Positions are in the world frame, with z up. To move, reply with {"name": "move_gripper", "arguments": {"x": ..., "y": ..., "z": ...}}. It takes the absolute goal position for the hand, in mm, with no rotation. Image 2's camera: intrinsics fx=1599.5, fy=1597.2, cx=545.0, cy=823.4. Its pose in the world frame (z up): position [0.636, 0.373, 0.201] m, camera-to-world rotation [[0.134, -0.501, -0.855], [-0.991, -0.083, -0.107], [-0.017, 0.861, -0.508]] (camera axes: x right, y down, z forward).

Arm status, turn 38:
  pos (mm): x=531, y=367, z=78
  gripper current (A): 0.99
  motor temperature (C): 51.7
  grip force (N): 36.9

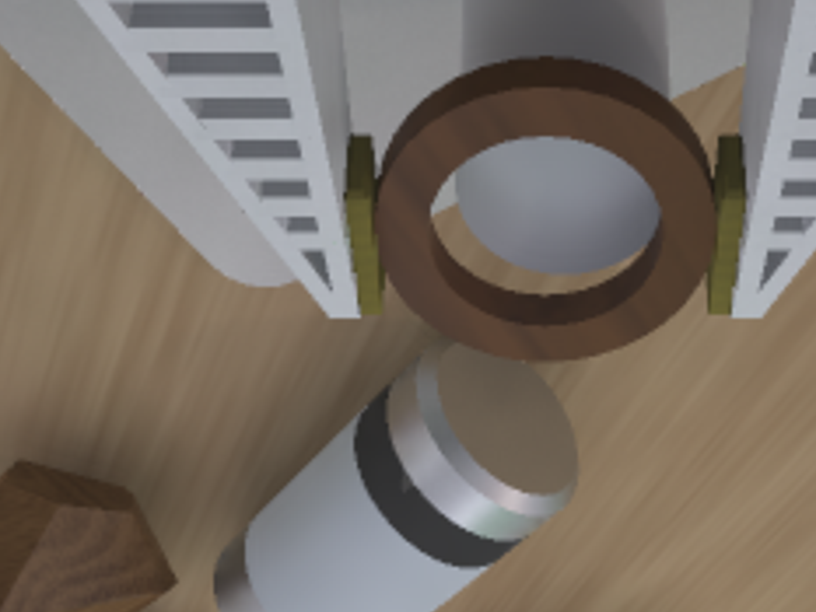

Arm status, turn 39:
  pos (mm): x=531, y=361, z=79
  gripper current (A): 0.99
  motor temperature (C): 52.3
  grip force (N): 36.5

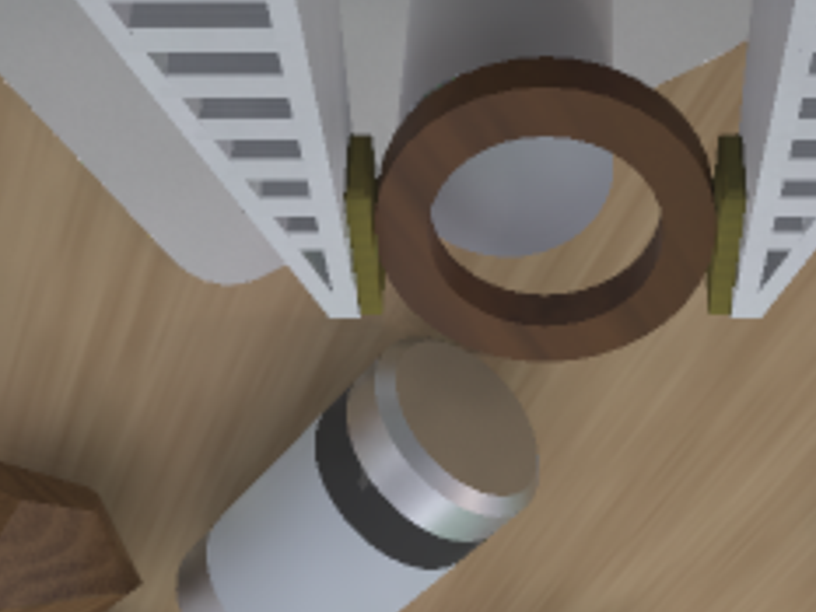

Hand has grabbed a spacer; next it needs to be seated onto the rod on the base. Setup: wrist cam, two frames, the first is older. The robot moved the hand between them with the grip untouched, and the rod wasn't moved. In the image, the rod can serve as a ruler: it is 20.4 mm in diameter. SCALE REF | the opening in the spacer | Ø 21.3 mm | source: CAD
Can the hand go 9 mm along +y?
{"name": "move_gripper", "arguments": {"x": 531, "y": 370, "z": 79}}
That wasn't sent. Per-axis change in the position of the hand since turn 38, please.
x=0, y=-6, z=1
